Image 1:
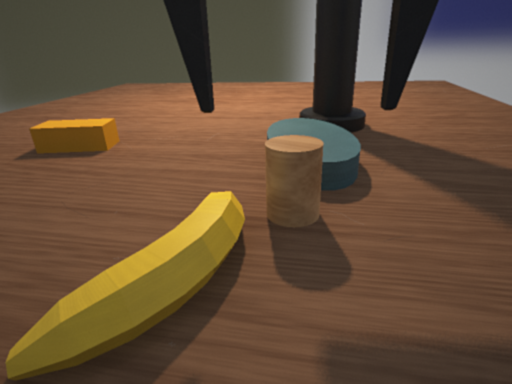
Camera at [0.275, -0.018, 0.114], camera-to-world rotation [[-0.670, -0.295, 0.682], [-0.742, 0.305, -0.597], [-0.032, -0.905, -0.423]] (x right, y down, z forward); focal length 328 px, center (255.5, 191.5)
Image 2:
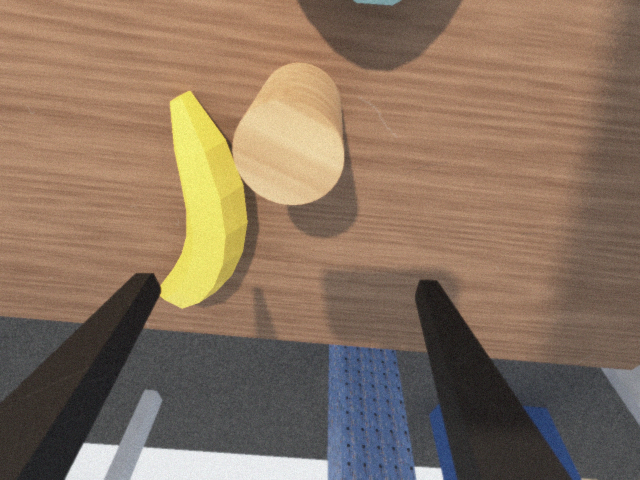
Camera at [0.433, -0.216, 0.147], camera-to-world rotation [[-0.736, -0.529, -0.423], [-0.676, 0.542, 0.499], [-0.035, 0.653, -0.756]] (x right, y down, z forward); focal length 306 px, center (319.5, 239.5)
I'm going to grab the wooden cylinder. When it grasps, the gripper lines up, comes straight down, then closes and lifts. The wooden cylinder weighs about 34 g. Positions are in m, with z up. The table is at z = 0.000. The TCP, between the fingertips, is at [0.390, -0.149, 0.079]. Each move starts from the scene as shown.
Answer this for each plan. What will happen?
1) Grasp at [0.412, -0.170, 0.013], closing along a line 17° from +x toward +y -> It's held firmly, and lifts cleanly.
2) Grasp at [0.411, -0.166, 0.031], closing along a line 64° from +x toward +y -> It's held firmly, and lifts cleanly.
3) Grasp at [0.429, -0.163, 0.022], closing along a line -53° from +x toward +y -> It slips out as the fingers close.
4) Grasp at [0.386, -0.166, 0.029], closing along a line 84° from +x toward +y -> The fingers miss it, and close on air.
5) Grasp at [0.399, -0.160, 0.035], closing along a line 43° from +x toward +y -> It slips out as the fingers close.
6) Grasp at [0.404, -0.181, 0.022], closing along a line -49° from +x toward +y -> A finger hits the oval block on the way in.
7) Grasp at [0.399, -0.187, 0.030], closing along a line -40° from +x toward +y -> It slips out as the fingers close.
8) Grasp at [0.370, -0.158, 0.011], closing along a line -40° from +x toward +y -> A finger hits the wooden cylinder on the way in.
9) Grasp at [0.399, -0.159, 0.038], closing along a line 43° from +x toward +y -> It slips out as the fingers close.
